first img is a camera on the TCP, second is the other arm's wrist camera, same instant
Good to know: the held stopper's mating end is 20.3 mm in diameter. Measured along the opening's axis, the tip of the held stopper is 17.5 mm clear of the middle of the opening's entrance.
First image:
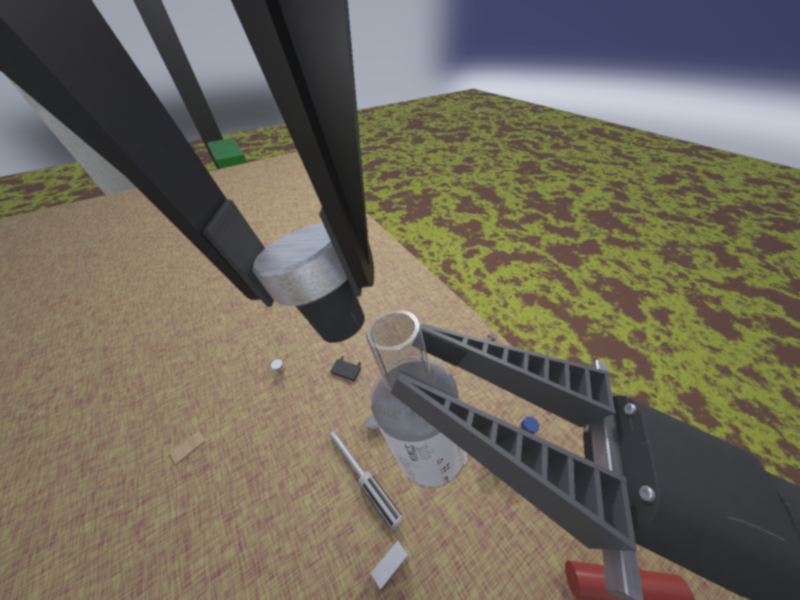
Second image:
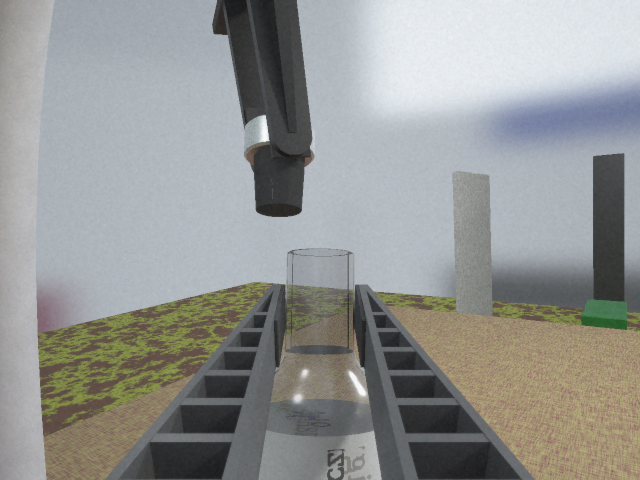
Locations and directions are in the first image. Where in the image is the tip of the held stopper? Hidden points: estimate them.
(342, 324)
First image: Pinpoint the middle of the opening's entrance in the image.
(392, 328)
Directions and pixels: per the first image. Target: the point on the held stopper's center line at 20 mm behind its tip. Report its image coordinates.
(318, 283)
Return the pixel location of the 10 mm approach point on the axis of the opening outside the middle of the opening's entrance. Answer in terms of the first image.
(387, 312)
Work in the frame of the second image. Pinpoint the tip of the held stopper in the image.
(278, 210)
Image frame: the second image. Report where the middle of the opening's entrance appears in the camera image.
(320, 252)
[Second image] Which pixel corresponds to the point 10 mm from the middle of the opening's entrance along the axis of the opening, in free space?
(320, 225)
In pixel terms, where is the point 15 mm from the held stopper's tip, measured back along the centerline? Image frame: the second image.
(279, 174)
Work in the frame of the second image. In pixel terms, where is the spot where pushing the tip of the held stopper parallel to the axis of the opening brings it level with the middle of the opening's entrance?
(277, 255)
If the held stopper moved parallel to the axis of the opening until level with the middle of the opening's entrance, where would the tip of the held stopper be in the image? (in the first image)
(356, 354)
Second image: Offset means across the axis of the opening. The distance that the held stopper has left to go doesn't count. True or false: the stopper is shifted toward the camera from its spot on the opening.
False
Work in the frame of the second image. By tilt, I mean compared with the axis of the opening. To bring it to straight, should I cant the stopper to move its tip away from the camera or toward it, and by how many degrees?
Tip away from the camera, 5°
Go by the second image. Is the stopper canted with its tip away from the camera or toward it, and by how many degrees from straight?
Tip toward the camera, 5°
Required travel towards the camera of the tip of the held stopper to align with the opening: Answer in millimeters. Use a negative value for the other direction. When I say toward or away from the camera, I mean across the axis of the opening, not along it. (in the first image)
-6.0
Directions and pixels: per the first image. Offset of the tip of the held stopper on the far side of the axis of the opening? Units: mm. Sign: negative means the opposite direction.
-6.0
